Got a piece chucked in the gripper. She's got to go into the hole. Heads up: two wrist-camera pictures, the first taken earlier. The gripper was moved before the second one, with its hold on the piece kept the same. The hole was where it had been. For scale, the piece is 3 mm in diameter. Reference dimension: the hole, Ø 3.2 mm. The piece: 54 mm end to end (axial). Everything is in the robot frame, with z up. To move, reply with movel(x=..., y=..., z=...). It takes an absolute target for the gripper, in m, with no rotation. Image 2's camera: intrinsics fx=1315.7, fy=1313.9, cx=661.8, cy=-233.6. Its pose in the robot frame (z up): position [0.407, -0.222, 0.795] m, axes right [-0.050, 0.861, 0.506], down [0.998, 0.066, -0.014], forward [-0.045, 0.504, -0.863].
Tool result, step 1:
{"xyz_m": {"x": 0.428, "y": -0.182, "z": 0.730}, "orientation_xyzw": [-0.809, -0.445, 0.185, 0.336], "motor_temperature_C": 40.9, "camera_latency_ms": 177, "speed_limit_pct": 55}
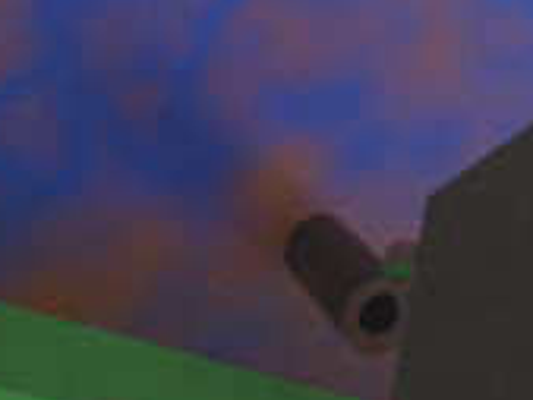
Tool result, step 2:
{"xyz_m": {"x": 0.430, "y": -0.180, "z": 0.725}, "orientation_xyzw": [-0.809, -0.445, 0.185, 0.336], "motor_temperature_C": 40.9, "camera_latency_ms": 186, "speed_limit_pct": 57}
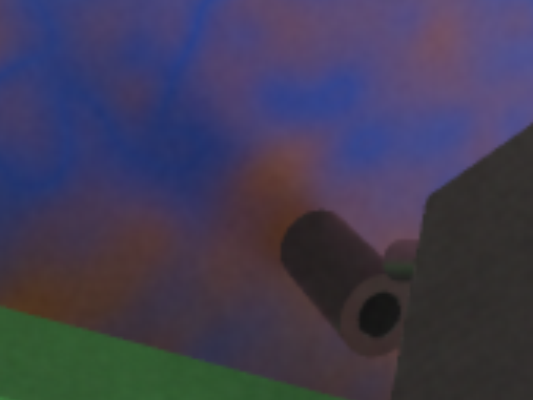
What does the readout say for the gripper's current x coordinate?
0.430 m
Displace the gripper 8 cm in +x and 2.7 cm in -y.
movel(x=0.510, y=-0.207, z=0.725)
